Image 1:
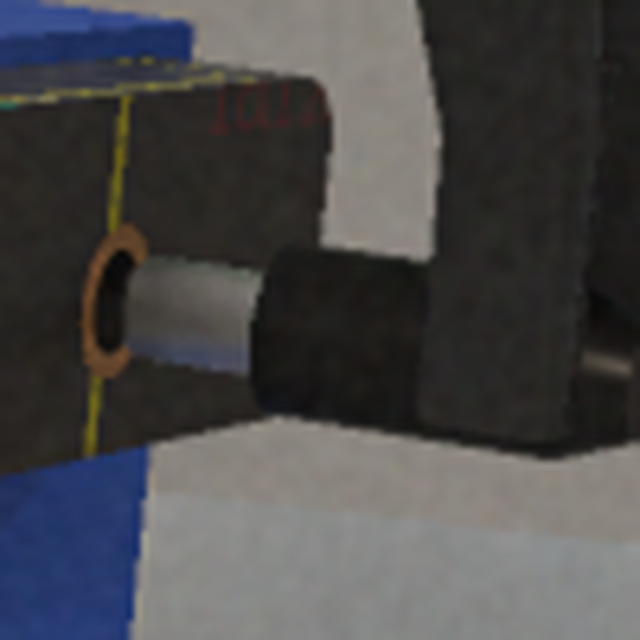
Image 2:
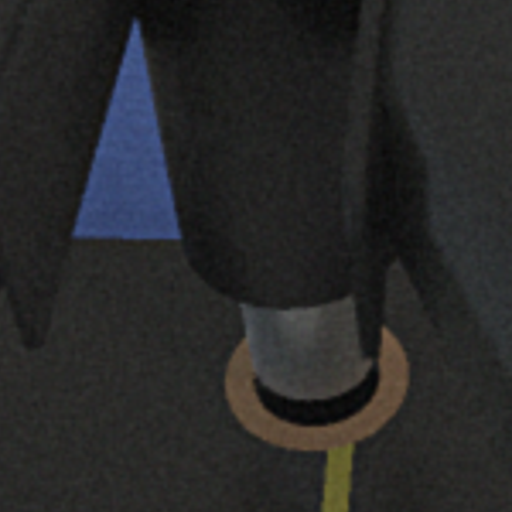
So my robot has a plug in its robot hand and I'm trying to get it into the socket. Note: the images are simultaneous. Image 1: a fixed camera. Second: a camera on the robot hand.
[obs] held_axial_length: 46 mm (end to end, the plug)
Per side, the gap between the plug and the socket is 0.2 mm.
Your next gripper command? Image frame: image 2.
It's lined up and straight, so slide it straight in.

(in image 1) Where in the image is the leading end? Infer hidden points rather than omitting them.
x=132, y=304

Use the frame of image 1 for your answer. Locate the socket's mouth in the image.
x=115, y=301

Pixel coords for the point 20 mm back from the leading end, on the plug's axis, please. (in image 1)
x=351, y=339

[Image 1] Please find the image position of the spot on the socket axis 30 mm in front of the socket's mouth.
x=447, y=353

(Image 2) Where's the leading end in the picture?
x=314, y=363

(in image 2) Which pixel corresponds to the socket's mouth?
x=316, y=376

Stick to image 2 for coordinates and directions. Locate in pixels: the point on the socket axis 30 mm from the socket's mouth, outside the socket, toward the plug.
x=270, y=47

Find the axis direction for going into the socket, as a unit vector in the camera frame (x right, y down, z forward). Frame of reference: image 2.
[0.00, 0.80, 0.60]

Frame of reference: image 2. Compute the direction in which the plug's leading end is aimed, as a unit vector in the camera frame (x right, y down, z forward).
[0.00, 0.80, 0.60]

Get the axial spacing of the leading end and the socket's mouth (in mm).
1.5

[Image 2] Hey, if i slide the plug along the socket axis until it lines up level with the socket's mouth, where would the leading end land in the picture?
x=316, y=376

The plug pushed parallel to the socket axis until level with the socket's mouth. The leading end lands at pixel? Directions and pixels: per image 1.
x=115, y=301

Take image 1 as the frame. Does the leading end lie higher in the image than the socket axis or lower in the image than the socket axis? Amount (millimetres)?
0.0 mm

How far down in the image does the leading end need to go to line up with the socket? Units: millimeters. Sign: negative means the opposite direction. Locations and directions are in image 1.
0.0
